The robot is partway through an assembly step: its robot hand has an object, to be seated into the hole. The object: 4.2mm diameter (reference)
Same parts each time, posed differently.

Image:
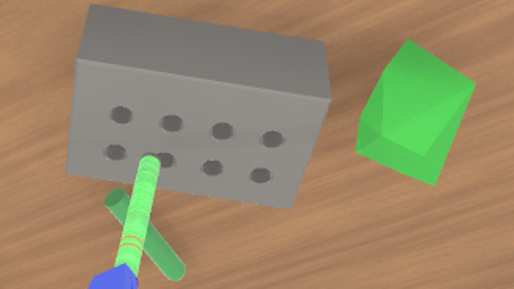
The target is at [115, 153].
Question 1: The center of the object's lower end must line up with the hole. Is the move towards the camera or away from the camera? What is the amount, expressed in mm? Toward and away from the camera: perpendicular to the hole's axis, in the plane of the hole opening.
Away, 4.4 mm

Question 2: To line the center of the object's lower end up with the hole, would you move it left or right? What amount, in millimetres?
Left, 7.4 mm
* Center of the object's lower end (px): [150, 160]

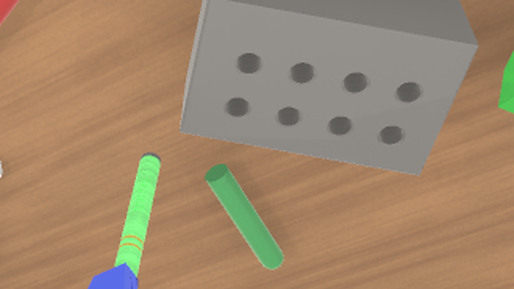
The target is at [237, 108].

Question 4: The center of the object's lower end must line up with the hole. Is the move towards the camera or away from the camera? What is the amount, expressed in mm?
Towards, 10.8 mm

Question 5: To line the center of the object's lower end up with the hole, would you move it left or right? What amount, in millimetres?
Right, 16.3 mm
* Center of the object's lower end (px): [150, 160]
